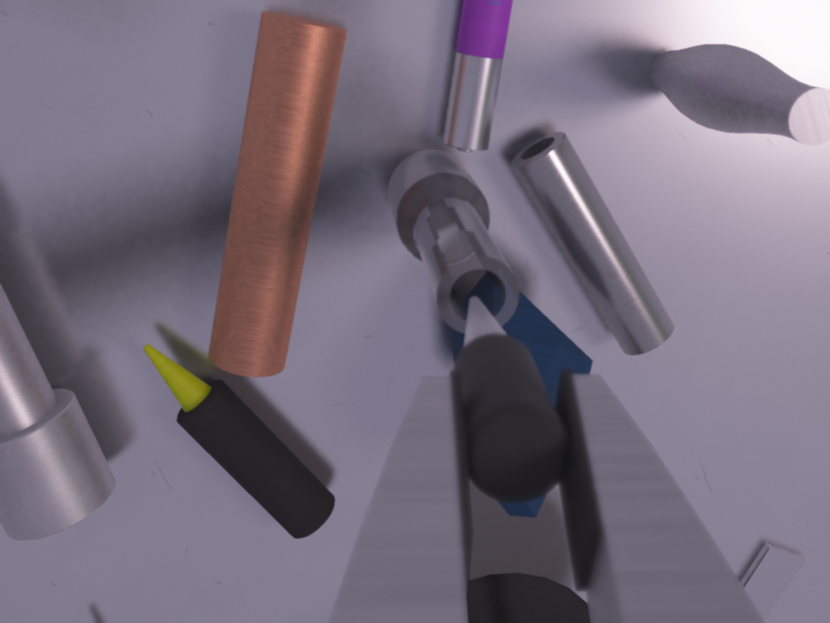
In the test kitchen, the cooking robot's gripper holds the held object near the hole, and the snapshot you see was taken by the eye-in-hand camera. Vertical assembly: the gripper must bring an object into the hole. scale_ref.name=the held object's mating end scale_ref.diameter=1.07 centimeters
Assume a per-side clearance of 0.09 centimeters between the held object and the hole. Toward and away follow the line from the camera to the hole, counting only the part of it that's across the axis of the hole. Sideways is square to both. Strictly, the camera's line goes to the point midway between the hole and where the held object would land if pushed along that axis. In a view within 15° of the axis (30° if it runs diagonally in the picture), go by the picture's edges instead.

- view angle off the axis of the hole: 21°
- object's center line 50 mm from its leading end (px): (492, 366)
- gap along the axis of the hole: 3 mm
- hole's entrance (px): (477, 296)
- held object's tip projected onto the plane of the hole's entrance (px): (472, 297)
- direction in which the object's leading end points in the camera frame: [0.00, -0.23, 0.97]
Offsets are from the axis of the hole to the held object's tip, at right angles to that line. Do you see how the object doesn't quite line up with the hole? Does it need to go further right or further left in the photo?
It needs to go further right.
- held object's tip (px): (474, 301)
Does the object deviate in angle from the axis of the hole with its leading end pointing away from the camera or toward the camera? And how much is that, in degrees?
away, 9°
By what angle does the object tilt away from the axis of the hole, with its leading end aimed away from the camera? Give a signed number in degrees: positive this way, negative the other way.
9
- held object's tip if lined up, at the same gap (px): (479, 300)
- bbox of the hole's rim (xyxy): [449, 269, 505, 322]
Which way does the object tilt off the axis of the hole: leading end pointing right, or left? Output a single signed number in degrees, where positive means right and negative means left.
2
